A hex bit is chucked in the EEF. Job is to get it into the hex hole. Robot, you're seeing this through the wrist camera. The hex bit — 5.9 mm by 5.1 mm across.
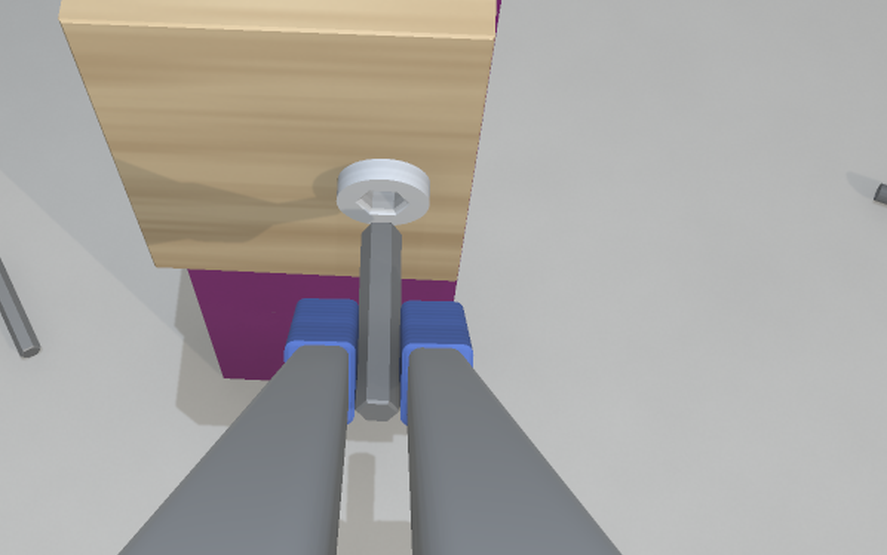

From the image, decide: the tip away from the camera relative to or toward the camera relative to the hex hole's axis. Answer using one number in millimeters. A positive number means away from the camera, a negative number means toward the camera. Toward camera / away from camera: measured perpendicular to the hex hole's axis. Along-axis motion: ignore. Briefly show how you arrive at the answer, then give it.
Tip at [381, 232], hex hole at [382, 203]
Gap along the axis ≈ 3.3 mm
Pushed straight in, it lands at [382, 212]
Its miss has a component of 8.7 px away from the camera
Scale that way ≈ 3.39 px/mm
Offset = 8.7 / 3.39 = 2.6 mm
Final answer: 2.6
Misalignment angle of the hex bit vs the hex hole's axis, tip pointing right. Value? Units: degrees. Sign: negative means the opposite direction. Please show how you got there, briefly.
Tip at [381, 232]
30 mm back along its center line: [377, 410]
If it were straight, that would be at [370, 428]
The difference has a component of 5.6 px right
At about 7.5 px/mm, that's 5.6 / 7.5 = 0.7 mm
Its back end leans asin(0.7 / 30) = 1° that way, so its tip points left
Final answer: -1
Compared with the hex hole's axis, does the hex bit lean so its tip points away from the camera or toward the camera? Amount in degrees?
11 degrees away
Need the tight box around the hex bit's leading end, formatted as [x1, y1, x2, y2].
[362, 220, 400, 243]
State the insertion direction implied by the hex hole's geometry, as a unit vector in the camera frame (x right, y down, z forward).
[0.06, -0.92, 0.38]
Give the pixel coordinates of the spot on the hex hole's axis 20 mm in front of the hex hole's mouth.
[375, 330]
